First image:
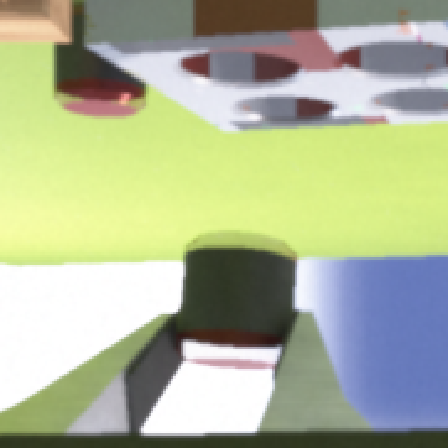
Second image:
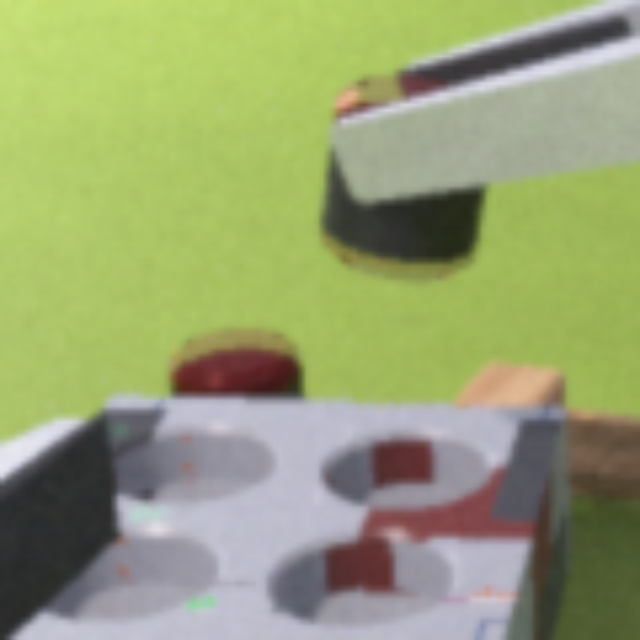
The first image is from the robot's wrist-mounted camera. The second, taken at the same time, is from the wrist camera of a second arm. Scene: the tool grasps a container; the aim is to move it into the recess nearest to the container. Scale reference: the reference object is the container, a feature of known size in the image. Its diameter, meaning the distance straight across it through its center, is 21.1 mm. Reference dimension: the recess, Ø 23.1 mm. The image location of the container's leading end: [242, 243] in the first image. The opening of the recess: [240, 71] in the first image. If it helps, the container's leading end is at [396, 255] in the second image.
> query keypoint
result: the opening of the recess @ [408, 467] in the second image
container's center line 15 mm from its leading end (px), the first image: [236, 321]
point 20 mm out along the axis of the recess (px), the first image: [240, 175]
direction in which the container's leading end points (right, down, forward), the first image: [0.04, -0.97, 0.22]
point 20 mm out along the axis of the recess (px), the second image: [400, 340]
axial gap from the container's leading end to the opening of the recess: 33 mm
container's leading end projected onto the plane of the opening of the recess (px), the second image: [410, 468]
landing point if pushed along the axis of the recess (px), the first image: [241, 70]
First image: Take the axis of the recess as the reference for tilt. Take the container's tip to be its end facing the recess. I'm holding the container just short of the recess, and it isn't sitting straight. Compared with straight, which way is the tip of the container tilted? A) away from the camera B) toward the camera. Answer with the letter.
A
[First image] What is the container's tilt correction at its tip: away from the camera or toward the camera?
The tip needs 10° toward the camera.
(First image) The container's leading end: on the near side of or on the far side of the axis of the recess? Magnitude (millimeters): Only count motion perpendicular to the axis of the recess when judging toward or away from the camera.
0 mm
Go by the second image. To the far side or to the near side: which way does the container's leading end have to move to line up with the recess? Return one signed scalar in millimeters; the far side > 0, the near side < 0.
0
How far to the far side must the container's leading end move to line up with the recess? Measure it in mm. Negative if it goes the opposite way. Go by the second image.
0
